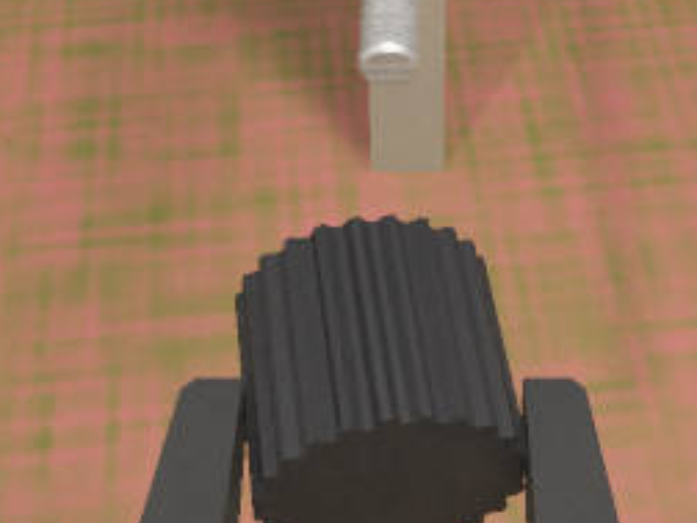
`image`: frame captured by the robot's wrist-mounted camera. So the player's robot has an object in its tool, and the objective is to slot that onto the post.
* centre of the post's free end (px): [388, 68]
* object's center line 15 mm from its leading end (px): [392, 486]
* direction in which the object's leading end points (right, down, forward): [-0.16, -0.69, 0.71]
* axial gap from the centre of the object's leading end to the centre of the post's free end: 24 mm
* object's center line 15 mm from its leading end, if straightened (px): [355, 481]
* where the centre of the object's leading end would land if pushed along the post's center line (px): [370, 63]
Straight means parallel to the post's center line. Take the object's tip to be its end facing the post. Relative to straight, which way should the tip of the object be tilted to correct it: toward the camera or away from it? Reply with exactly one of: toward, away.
away
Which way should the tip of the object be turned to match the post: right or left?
Right
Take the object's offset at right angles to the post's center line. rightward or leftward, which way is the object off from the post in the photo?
leftward
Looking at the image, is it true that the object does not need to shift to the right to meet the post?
No
